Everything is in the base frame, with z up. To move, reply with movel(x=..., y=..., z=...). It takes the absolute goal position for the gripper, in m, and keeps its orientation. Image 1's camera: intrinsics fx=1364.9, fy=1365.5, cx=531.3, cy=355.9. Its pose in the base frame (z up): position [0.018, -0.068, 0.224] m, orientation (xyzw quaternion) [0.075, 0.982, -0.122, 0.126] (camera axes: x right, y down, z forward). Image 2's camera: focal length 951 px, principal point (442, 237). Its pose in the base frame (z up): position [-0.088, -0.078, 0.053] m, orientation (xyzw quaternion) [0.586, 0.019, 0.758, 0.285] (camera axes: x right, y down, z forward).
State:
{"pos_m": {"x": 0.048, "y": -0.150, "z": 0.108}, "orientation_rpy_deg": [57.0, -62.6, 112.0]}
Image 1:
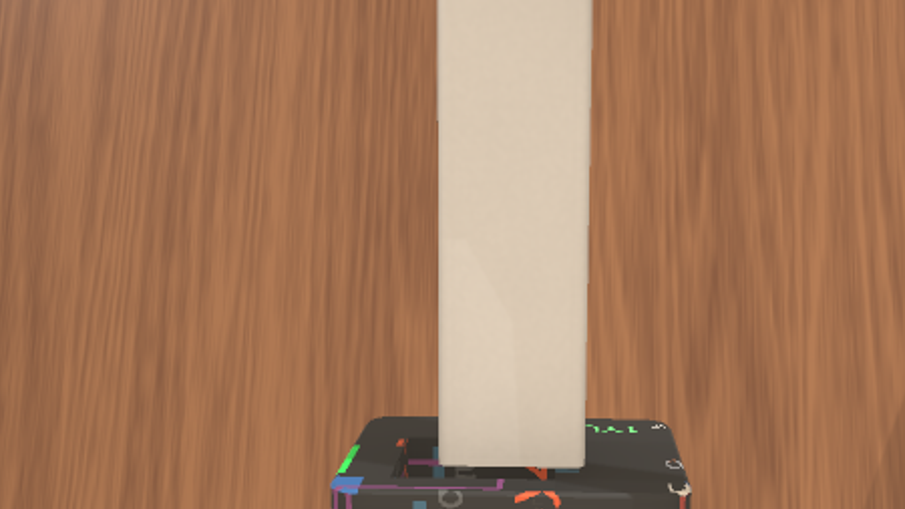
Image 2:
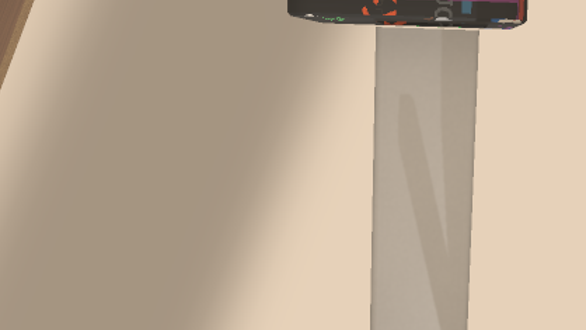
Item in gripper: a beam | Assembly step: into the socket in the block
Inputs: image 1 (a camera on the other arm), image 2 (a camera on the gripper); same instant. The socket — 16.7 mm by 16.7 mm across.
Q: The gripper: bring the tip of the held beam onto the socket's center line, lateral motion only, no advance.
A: movel(x=0.052, y=-0.150, z=0.109)

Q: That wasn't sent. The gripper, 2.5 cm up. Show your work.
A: Now at {"x": 0.048, "y": -0.150, "z": 0.108}
Move by {"x": 0.000, "y": 0.000, "z": 0.025}
x: 0.048 + 0.000 = 0.048
y: -0.150 + 0.000 = -0.150
z: 0.108 + 0.025 = 0.133
So: movel(x=0.048, y=-0.150, z=0.133)
